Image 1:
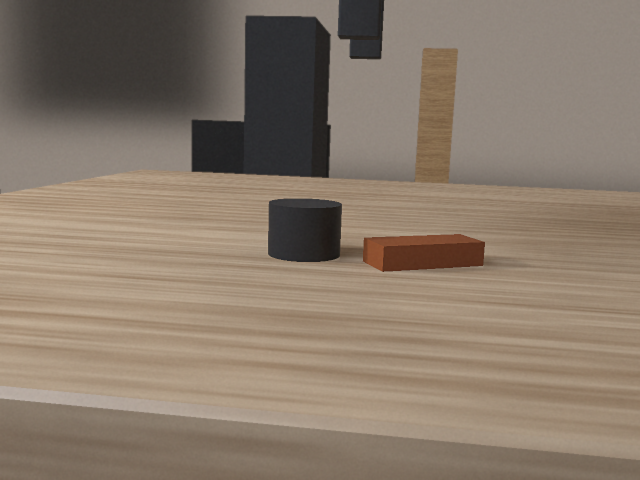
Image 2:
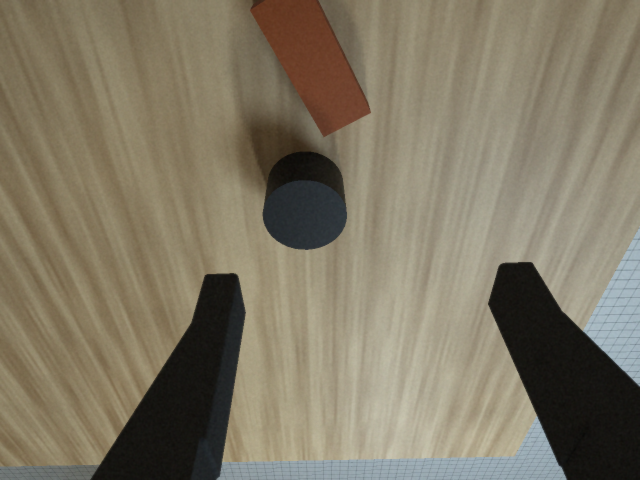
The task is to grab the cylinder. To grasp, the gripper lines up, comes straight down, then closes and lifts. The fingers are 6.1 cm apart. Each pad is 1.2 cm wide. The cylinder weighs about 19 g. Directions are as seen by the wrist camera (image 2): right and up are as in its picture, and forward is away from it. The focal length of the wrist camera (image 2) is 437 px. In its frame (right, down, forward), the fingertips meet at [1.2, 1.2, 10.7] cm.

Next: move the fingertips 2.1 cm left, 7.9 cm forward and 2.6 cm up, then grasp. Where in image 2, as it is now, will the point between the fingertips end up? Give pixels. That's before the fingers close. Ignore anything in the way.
[296, 206]

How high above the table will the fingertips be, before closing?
1.1 cm

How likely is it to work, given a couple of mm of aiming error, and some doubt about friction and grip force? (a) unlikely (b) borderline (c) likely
c

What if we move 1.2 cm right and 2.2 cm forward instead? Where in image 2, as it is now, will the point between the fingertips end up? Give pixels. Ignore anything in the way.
[401, 280]

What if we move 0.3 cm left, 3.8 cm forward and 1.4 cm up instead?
[344, 233]
